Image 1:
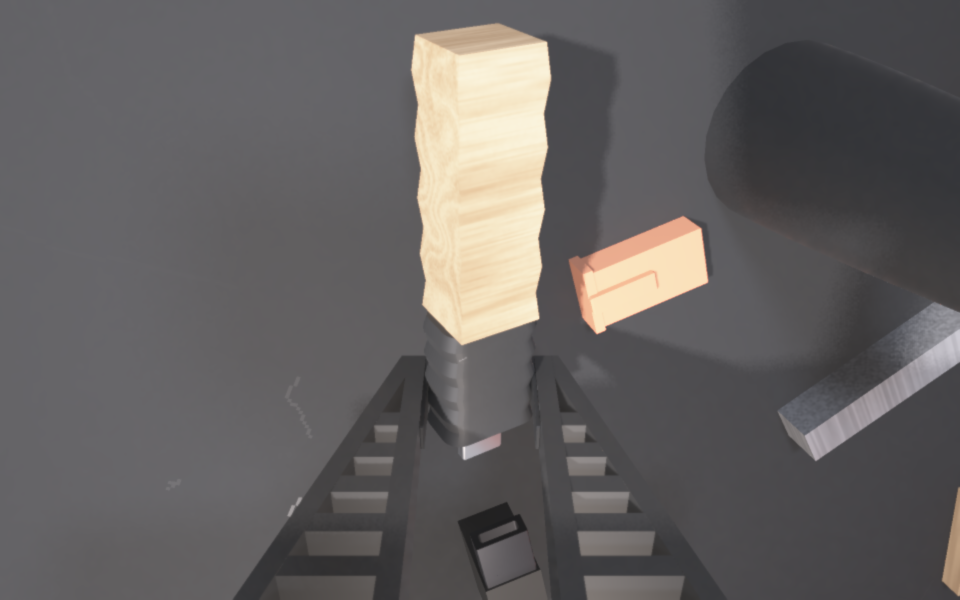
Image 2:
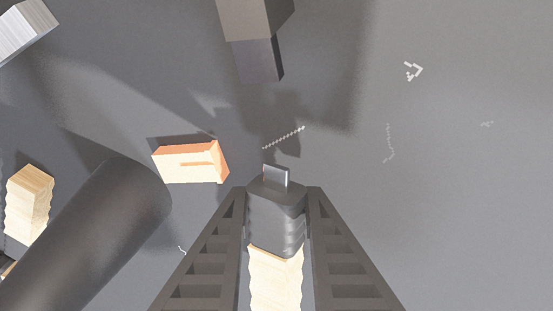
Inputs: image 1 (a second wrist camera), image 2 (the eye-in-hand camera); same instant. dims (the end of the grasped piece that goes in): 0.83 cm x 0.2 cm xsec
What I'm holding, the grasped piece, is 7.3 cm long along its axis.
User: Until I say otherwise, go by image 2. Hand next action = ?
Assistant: Swing the grasped piece's rear end 11.1° right, pivoting on its leading end. Roll it 12.4° clockwise, as seen from its rear end. Shift the grasped piece 1.7 mm right and 3.2 mm away from the camera. Then slide it straight in.

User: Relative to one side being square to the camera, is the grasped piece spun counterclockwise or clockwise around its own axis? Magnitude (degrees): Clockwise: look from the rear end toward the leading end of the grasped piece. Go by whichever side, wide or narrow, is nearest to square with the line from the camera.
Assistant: counterclockwise, 30.4°

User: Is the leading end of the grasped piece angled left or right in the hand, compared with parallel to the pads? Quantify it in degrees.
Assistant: 0.0°

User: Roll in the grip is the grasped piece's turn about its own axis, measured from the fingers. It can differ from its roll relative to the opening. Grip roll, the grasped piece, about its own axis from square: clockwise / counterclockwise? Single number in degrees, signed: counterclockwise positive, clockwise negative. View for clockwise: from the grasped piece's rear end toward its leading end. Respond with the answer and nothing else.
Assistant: 30.4
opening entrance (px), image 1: (498, 531)
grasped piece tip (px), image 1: (480, 449)
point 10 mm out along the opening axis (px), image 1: (489, 497)
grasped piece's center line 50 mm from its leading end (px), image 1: (480, 198)
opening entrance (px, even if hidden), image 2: (262, 79)
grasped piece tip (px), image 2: (276, 165)
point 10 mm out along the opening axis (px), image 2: (269, 112)
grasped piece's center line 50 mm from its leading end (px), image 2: (276, 283)
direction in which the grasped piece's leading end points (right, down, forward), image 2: [0.00, -0.85, -0.53]
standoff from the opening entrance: 25.9 mm
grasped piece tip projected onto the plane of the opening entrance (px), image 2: (257, 85)
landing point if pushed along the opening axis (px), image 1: (505, 544)

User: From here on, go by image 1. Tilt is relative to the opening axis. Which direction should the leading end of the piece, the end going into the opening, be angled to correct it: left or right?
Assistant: right

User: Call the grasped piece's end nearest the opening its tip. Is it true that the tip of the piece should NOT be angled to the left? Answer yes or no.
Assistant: yes
